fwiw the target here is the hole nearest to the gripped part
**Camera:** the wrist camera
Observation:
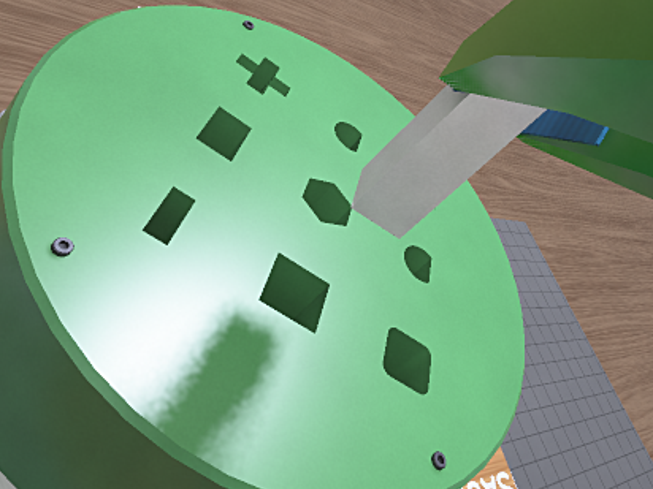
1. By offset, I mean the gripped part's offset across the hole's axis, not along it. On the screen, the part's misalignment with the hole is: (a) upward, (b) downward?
(a) upward
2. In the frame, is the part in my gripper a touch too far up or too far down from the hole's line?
up
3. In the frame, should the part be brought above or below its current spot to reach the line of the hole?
Below
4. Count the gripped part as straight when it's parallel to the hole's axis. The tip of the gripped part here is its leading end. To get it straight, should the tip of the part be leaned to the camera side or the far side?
Lean it 3° to the camera side.
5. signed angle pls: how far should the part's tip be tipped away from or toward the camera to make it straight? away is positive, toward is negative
-3°
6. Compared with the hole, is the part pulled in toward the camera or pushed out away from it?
Pushed out
